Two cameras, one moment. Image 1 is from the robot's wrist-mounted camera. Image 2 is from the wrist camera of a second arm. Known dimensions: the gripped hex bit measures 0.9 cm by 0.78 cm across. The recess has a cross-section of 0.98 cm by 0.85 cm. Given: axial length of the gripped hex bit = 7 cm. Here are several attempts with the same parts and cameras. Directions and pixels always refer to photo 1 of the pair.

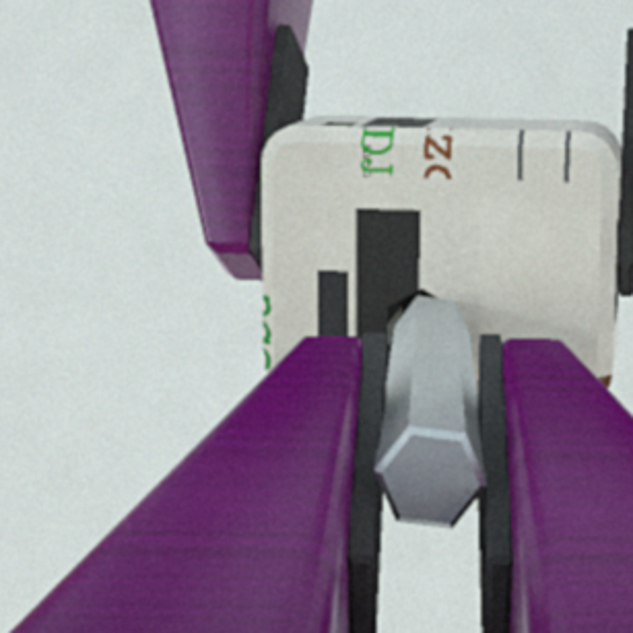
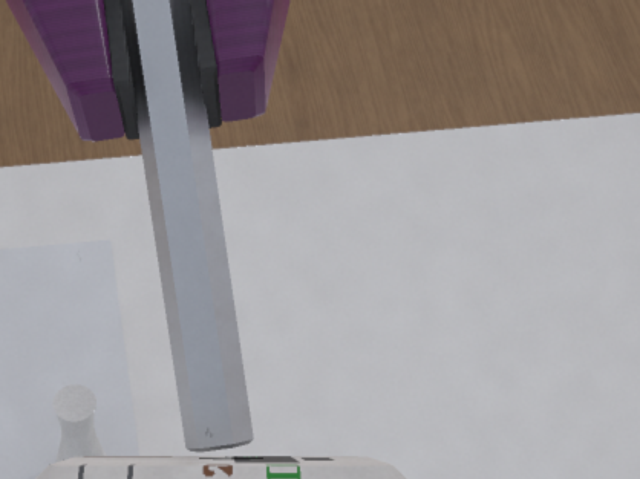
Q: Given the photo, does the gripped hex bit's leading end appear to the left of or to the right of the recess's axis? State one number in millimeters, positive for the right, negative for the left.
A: +1.5

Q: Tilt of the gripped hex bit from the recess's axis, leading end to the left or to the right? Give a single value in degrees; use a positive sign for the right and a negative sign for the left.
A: -8

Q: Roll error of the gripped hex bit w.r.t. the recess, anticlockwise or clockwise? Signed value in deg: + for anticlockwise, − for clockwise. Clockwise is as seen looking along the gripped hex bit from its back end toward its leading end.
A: +23

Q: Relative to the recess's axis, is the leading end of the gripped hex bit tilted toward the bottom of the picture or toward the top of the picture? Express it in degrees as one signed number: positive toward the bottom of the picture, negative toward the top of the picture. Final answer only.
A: +3

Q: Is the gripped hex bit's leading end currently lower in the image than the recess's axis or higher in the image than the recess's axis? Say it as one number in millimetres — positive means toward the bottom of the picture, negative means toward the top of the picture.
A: -0.1
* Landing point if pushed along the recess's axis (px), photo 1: (434, 327)
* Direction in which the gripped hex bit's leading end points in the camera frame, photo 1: [0.02, -0.13, 0.99]

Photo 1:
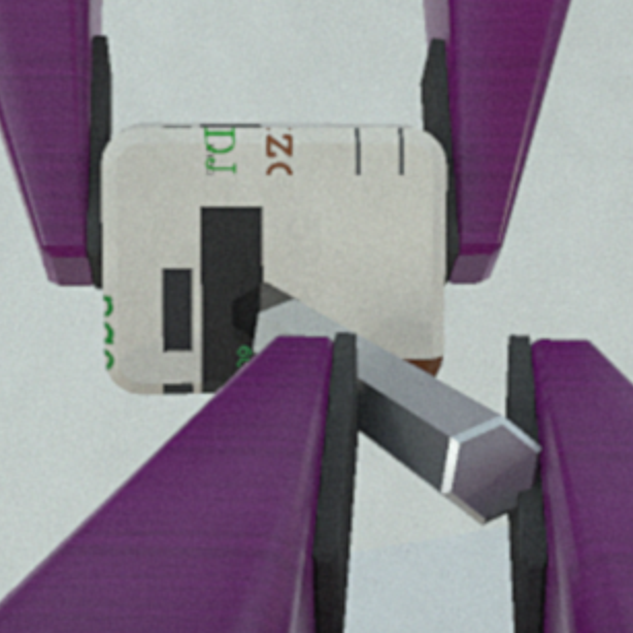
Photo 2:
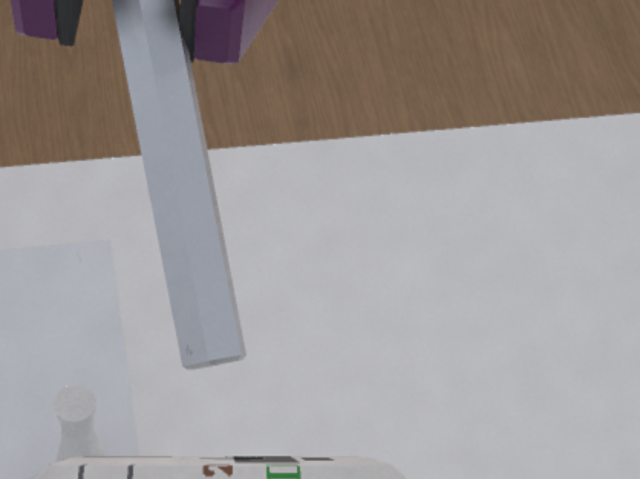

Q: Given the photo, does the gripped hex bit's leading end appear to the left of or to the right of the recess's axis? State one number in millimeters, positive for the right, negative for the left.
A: +2.1

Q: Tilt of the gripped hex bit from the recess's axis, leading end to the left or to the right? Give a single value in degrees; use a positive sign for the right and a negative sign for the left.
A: -11

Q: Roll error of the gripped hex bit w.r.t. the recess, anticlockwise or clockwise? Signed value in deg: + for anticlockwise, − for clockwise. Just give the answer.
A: -10

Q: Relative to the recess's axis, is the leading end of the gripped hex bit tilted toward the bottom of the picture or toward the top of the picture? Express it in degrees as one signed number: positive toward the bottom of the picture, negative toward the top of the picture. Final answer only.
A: 0

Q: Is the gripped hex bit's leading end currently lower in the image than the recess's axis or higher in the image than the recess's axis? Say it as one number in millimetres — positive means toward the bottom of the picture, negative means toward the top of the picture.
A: 0.0
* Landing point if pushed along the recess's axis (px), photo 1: (282, 319)
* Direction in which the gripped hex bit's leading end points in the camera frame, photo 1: [-0.30, -0.11, 0.95]

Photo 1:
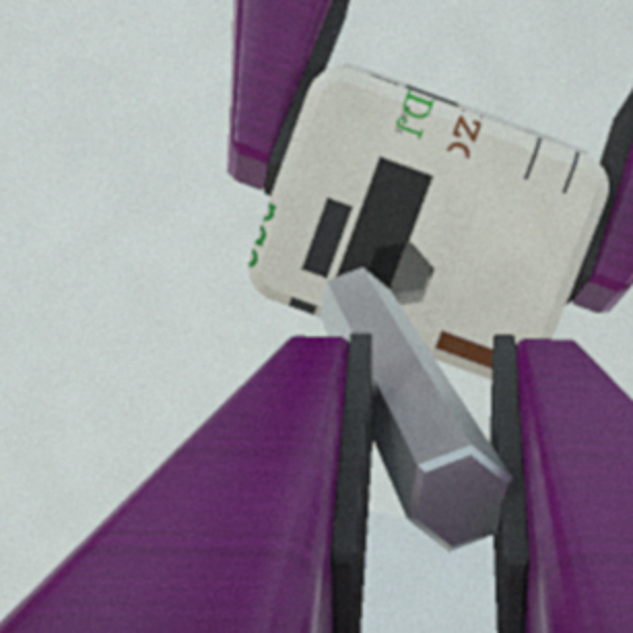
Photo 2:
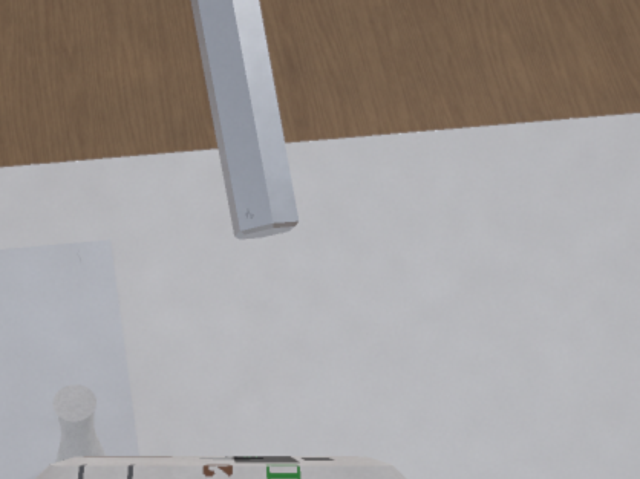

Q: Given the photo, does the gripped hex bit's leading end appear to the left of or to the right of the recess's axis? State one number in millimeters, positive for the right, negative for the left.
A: -4.5

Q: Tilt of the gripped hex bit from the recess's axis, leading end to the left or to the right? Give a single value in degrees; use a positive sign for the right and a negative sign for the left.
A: -10

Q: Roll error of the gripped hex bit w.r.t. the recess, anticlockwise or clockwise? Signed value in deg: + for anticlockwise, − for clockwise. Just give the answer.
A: +9

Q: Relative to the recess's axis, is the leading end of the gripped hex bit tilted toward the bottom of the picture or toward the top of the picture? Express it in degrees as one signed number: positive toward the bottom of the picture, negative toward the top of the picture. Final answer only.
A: -3

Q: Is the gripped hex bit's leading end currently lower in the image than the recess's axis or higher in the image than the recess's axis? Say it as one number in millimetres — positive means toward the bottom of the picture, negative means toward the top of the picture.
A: -1.2
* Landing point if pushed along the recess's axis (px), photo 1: (366, 266)
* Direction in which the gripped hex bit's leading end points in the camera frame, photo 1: [-0.15, -0.20, 0.97]
